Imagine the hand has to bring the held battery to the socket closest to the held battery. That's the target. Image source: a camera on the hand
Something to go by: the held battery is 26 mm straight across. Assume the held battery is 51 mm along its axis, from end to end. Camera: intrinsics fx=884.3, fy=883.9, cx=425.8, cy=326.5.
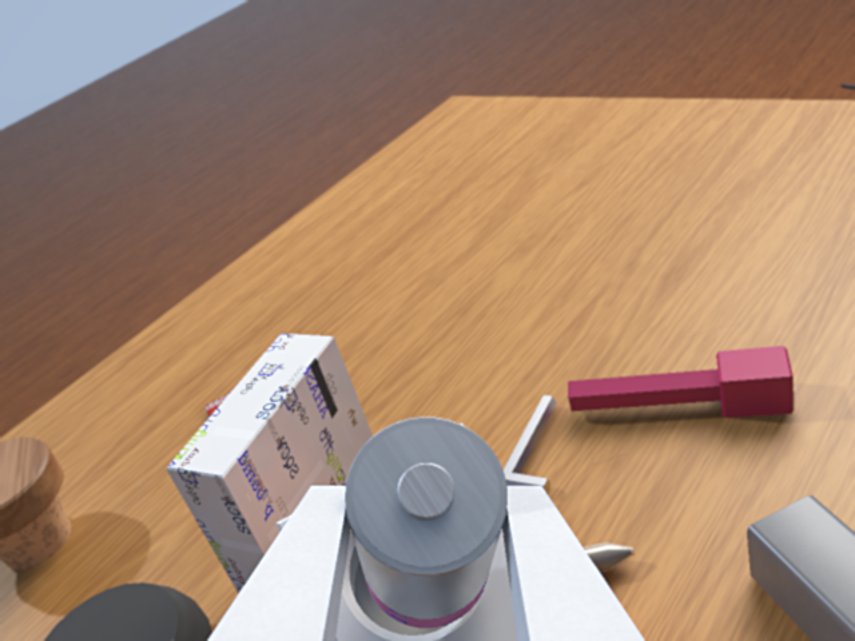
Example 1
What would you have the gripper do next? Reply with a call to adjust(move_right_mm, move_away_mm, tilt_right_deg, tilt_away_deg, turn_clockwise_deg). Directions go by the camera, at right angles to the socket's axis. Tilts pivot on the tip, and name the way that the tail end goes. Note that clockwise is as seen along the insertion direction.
adjust(-2.8, 1.3, -1, 3, 0)
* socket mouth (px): x=413, y=566
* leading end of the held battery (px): x=426, y=563
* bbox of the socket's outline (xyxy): [348, 504, 477, 632]
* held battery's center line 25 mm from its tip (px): x=426, y=533
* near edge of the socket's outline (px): x=420, y=633
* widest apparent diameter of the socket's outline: 131 px
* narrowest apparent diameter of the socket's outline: 128 px
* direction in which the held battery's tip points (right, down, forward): [0.00, 0.46, 0.89]
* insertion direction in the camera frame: [0.02, 0.51, 0.86]
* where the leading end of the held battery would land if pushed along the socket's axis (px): x=426, y=570
